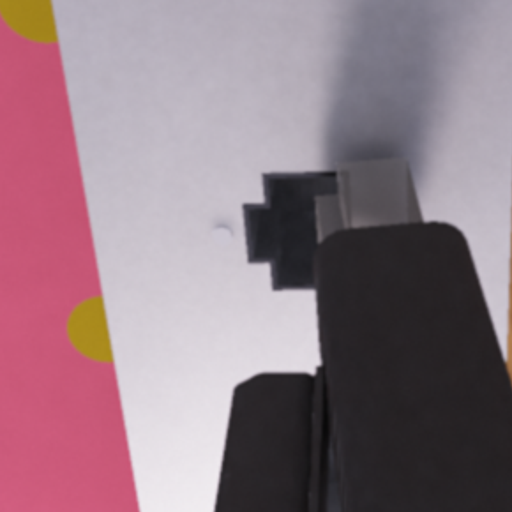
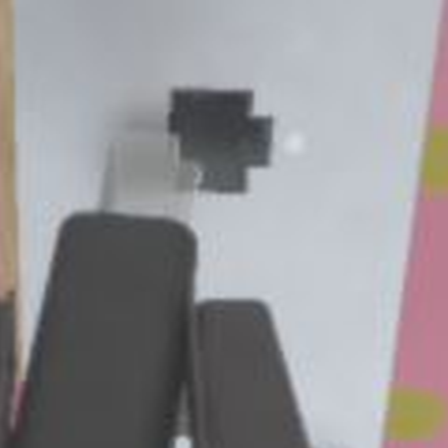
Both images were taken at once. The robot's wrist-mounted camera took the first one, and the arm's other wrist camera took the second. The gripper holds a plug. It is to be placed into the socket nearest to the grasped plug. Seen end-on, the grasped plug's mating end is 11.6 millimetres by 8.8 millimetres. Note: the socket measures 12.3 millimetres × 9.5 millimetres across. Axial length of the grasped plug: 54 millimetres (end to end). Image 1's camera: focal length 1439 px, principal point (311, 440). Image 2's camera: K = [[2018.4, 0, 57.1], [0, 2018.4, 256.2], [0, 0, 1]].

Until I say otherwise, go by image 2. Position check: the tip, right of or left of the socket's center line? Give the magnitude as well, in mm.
Left, 7 mm
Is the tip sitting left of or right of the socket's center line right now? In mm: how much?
Left, 7 mm
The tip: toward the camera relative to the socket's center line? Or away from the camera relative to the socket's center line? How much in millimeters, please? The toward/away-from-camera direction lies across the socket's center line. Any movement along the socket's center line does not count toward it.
Away, 3 mm
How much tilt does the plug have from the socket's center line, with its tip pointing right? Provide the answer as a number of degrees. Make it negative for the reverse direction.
+7
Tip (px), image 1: (373, 213)
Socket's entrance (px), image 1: (309, 232)
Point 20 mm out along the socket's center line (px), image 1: (297, 348)
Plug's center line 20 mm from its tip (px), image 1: (398, 328)
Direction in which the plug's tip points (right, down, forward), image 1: [-0.07, -0.62, 0.78]
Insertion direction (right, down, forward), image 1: [0.05, -0.63, 0.78]
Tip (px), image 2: (145, 174)
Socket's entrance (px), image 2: (209, 141)
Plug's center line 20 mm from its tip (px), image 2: (121, 304)
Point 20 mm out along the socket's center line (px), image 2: (216, 271)
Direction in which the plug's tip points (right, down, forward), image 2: [0.15, -0.65, 0.74]
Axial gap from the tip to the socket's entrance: 2 mm
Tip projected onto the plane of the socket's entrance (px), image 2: (145, 164)
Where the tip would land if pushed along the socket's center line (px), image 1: (373, 204)
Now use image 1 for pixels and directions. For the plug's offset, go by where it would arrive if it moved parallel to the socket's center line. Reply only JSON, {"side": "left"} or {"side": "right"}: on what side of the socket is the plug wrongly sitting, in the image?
{"side": "right"}
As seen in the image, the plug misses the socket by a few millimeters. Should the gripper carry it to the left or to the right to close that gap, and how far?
To the left, 6 mm
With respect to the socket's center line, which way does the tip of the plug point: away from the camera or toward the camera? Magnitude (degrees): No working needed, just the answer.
Away, 1°
